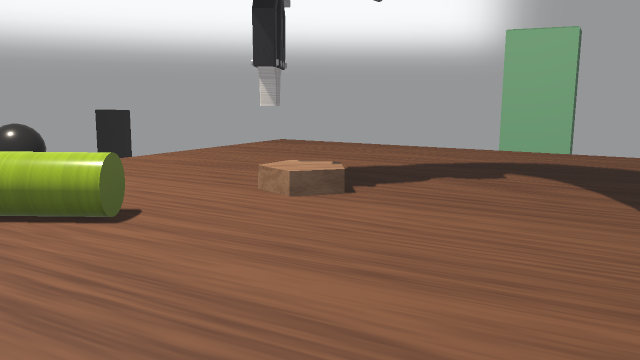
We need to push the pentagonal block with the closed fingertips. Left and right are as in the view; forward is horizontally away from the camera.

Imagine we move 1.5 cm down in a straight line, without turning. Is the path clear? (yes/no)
yes
